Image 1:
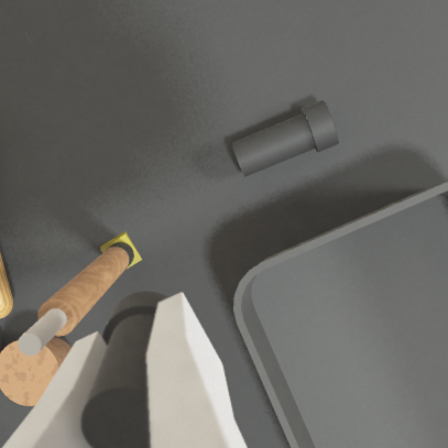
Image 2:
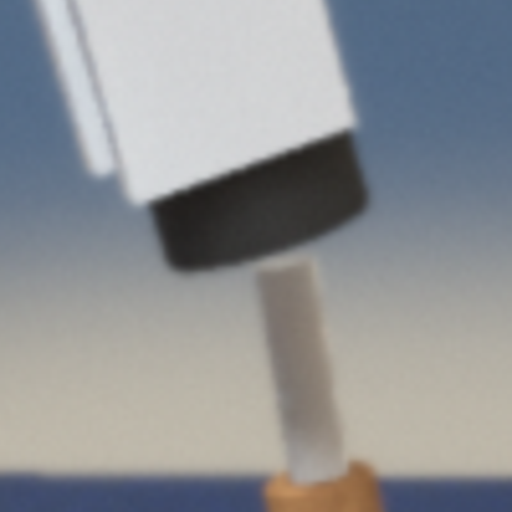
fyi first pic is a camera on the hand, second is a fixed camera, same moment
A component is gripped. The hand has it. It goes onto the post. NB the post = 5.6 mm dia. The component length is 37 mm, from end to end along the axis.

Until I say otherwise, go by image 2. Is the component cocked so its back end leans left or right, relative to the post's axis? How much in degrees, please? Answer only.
Left, 7°
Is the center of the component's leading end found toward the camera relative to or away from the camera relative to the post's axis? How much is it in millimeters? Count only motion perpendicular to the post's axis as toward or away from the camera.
Toward, 30.6 mm
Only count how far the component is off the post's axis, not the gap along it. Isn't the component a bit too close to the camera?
Yes
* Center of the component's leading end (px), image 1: (148,327)
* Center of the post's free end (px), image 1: (29,344)
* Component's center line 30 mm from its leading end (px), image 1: (130,401)
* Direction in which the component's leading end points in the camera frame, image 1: [-0.01, -0.36, 0.93]
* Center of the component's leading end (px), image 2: (268,235)
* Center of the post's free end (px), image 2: (284,261)
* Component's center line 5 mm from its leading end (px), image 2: (252,178)
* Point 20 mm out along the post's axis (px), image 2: (249,48)
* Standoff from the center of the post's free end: 8.4 mm
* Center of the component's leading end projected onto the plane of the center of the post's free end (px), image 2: (284,332)
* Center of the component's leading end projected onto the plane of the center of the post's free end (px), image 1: (154,316)
